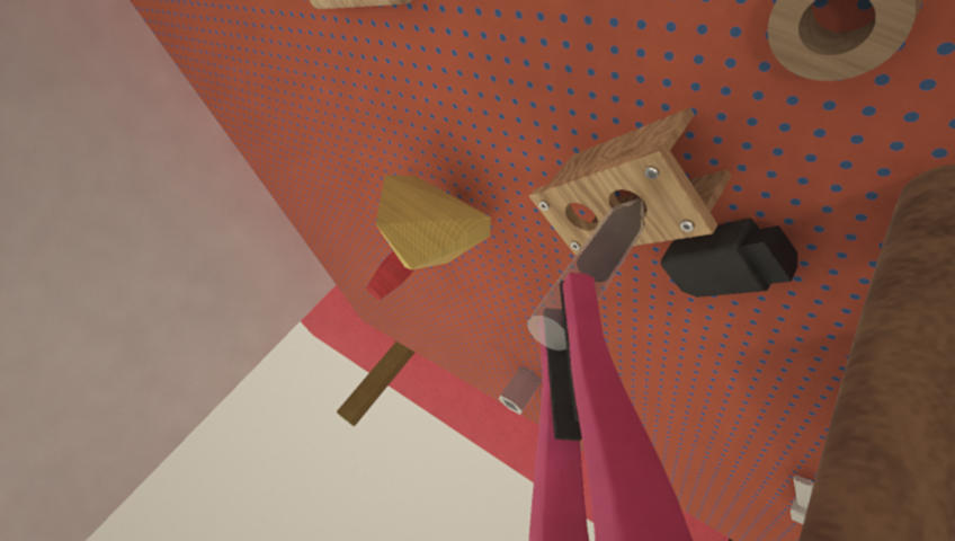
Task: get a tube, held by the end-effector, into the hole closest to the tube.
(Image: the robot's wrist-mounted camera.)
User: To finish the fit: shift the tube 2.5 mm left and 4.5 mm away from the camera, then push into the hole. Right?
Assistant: No. Swing the tube's tail end 10° away from the camera, pivoting on its tip. Then make that move, and push it straight in.
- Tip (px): (638, 203)
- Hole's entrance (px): (627, 205)
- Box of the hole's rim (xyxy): [608, 189, 647, 221]
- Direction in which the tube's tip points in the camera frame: [0.56, -0.61, 0.56]
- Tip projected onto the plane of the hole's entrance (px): (639, 202)
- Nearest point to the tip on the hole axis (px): (626, 206)
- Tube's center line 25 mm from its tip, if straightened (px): (602, 254)
